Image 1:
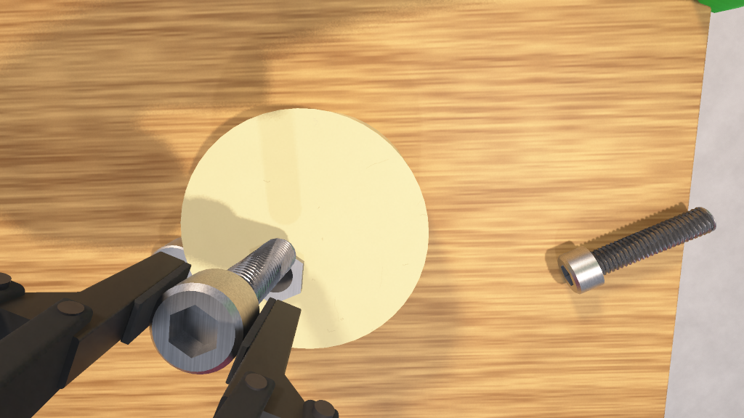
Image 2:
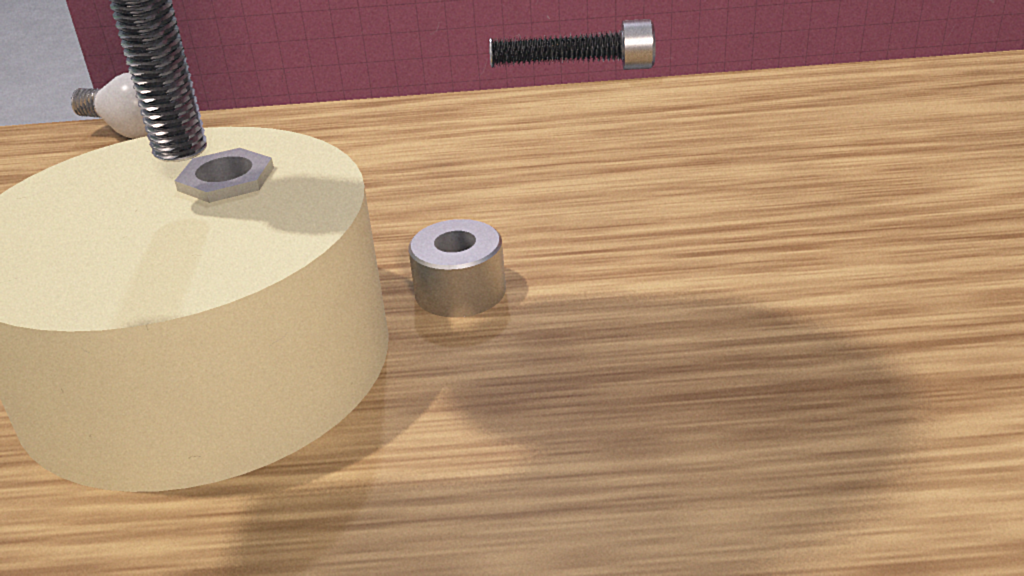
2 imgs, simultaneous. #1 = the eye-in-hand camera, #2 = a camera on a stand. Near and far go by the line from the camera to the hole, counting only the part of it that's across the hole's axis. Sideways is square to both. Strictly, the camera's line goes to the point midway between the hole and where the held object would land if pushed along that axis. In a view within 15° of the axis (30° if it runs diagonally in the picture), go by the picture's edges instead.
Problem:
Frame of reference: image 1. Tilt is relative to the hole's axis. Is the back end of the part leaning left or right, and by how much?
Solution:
Left, 2°
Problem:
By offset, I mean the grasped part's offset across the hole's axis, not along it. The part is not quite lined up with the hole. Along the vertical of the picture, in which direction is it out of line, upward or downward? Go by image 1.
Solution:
Upward
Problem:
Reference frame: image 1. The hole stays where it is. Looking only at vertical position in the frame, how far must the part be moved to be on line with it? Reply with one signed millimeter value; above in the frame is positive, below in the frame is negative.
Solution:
-15.0 mm
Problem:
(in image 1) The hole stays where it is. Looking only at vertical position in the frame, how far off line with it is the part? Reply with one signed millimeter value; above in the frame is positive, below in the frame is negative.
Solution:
+15.0 mm
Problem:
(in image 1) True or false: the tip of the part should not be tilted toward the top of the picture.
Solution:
False
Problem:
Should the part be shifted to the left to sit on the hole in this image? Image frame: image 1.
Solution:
Yes
